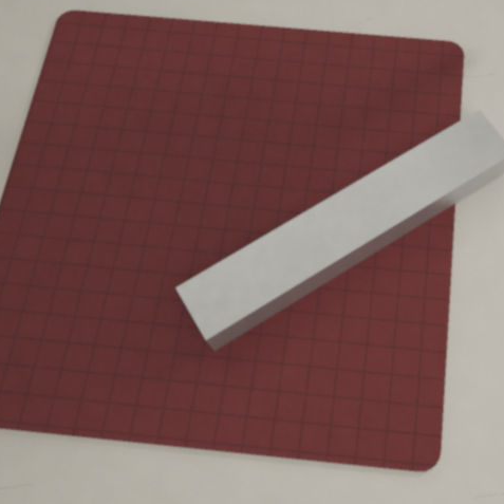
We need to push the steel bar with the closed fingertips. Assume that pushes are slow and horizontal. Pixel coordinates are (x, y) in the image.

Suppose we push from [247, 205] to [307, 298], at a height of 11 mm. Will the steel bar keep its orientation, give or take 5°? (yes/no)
no
